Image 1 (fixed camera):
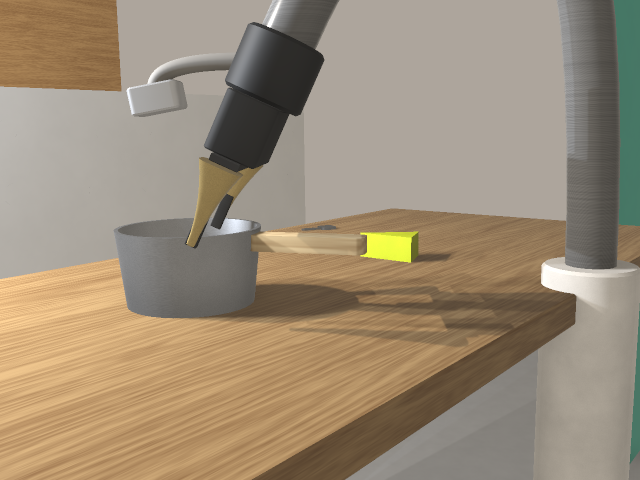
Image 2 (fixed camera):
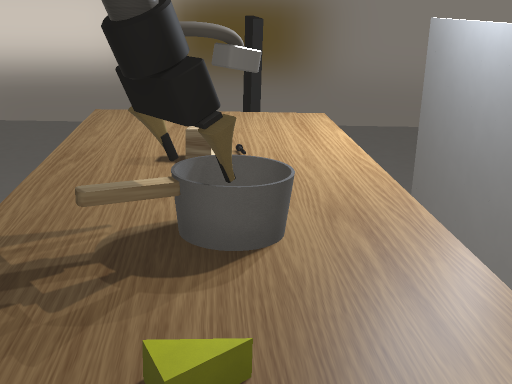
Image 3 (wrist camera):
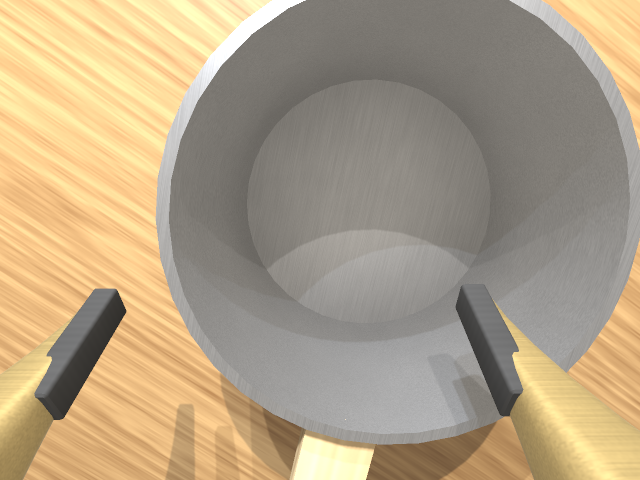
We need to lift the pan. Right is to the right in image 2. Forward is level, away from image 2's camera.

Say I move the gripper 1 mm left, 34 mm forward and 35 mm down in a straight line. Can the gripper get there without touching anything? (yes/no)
yes
